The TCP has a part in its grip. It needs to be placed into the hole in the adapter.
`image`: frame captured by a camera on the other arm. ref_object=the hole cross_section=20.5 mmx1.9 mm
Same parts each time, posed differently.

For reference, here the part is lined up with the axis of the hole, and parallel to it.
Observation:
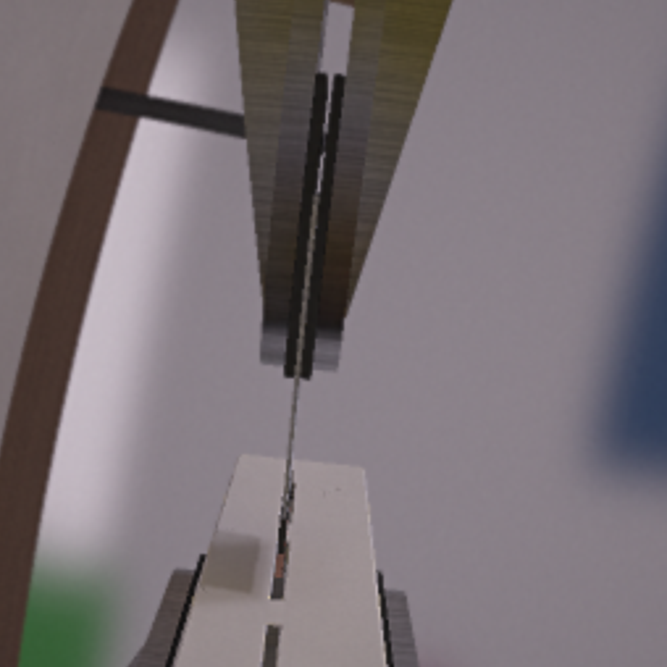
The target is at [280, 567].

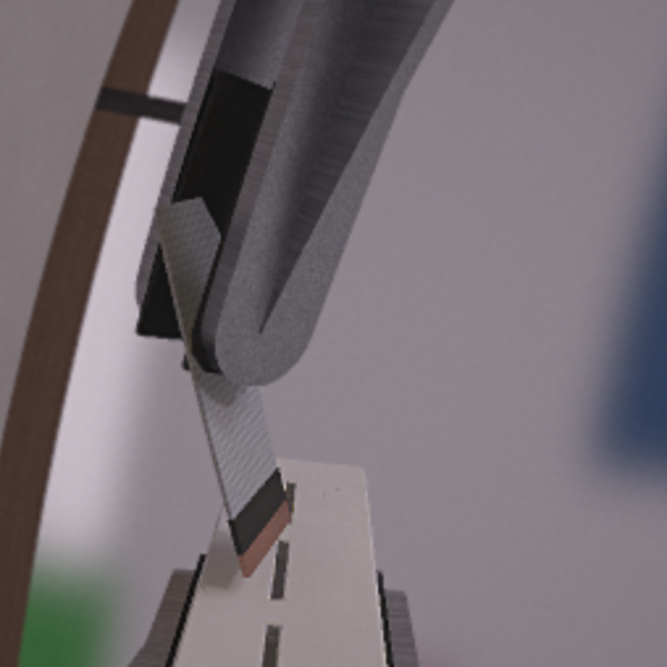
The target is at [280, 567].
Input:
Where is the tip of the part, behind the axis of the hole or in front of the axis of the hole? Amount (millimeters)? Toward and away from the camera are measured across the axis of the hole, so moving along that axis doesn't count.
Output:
behind, 0.3 mm

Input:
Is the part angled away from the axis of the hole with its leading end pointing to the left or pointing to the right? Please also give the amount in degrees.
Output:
right, 17°

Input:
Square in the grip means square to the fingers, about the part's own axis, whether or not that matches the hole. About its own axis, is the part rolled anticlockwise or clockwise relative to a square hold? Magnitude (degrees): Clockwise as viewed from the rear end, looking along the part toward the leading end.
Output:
anticlockwise, 33°
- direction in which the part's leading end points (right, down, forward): [0.18, 0.95, 0.24]

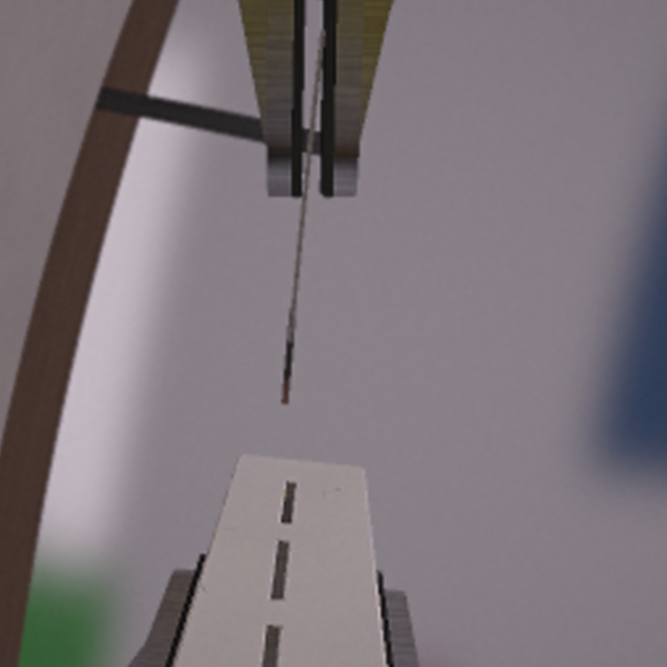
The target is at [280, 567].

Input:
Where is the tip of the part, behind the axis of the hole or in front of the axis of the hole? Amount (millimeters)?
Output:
behind, 12.1 mm

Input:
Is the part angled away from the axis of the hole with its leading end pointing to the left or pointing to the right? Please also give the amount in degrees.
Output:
0°

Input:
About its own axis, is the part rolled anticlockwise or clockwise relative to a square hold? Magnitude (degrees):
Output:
clockwise, 1°
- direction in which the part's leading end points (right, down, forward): [-0.12, 0.94, 0.32]

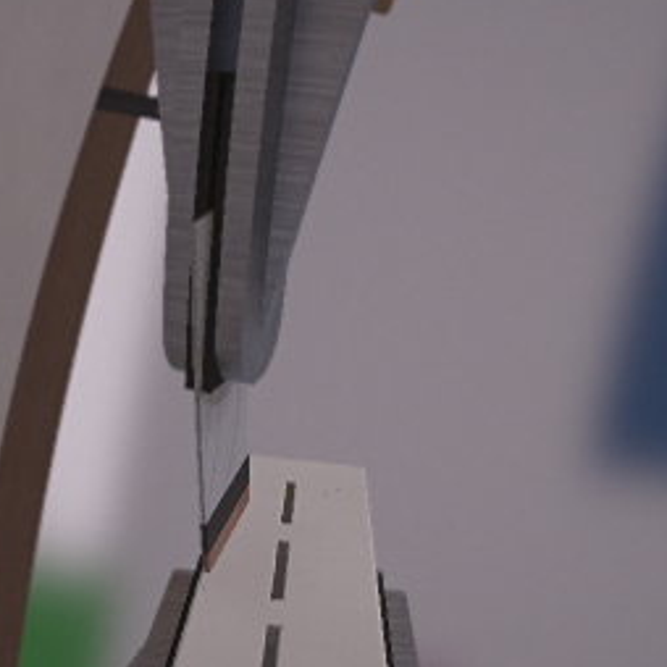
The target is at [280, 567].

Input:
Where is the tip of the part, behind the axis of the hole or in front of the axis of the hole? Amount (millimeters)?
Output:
behind, 3.6 mm

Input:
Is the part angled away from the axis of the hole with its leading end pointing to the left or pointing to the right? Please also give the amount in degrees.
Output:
right, 4°

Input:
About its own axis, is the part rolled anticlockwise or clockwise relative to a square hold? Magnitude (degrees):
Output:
0°
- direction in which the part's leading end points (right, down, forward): [-0.07, 0.88, 0.48]

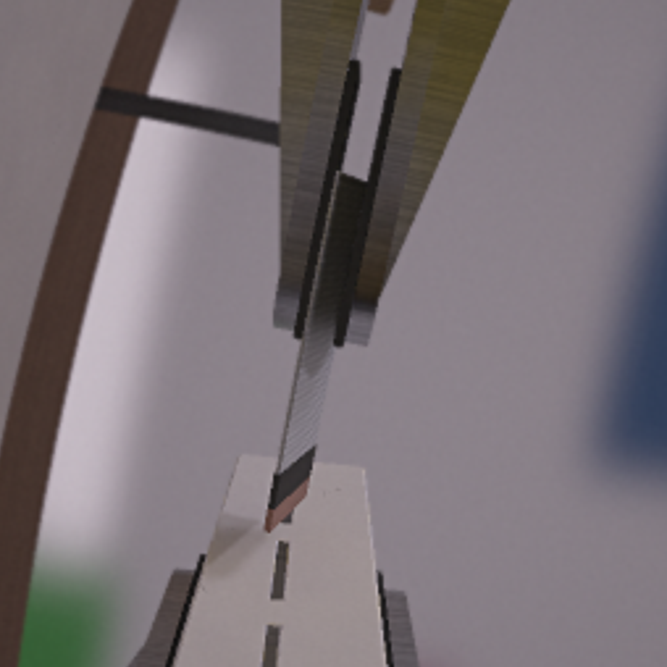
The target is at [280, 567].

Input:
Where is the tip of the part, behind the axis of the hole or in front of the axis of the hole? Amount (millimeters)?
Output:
behind, 6.6 mm

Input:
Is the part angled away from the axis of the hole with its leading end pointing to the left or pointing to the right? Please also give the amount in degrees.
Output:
left, 5°

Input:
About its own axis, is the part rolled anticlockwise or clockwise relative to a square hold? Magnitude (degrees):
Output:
clockwise, 13°
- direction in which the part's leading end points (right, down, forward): [-0.20, 0.96, 0.18]

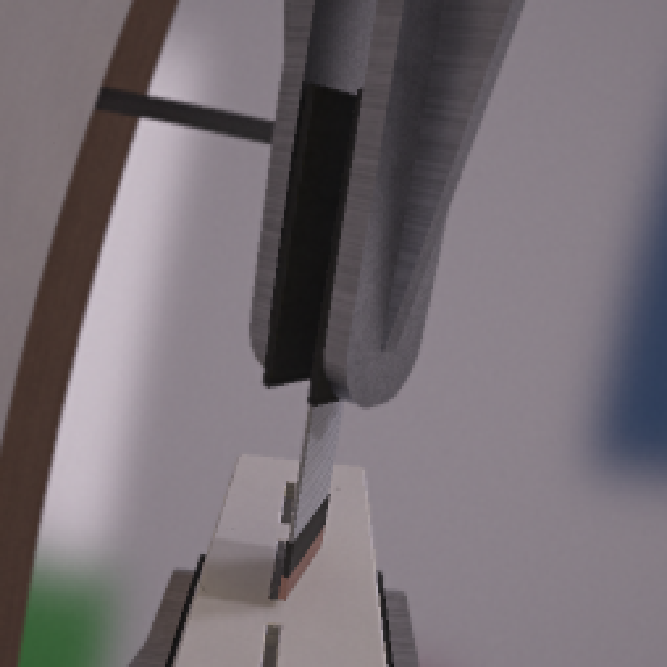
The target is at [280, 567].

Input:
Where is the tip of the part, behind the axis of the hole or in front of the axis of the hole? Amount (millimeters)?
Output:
in front, 3.5 mm

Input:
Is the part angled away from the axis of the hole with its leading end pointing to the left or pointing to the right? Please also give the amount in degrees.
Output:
left, 3°

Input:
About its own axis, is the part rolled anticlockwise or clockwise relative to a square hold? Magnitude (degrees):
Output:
anticlockwise, 23°
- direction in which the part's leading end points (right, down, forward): [-0.16, 0.95, 0.25]

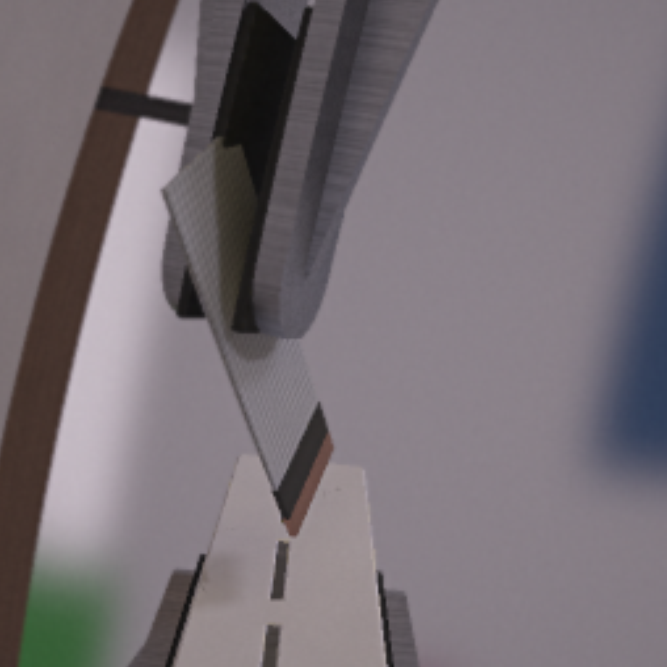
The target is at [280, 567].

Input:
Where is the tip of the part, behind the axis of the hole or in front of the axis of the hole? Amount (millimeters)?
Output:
in front, 0.3 mm

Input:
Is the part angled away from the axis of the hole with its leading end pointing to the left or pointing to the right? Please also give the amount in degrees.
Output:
right, 19°

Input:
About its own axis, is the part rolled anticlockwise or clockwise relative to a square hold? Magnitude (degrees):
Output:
anticlockwise, 5°
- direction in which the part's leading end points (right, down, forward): [0.21, 0.80, 0.57]

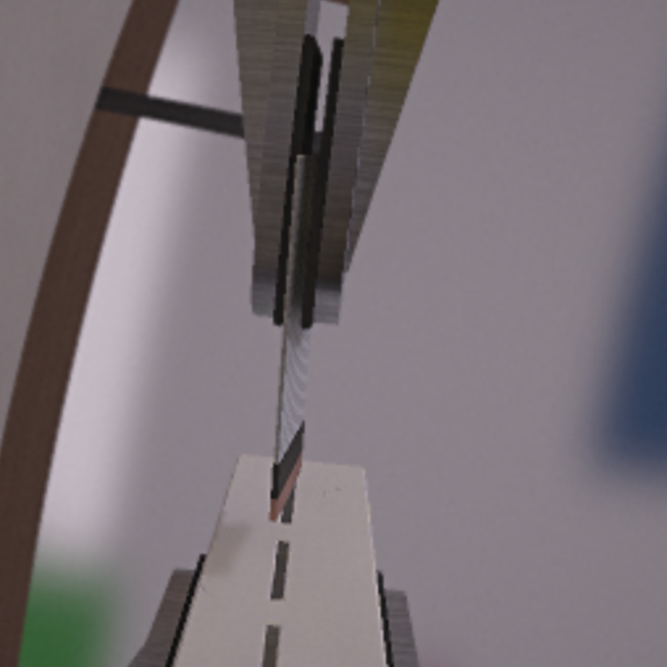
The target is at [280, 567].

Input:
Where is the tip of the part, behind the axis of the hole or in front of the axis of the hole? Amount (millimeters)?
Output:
behind, 8.1 mm

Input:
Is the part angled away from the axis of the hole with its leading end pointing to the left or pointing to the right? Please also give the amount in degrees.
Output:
right, 1°

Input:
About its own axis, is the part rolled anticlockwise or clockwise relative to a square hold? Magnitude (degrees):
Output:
clockwise, 6°
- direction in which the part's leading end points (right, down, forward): [-0.10, 0.95, 0.30]
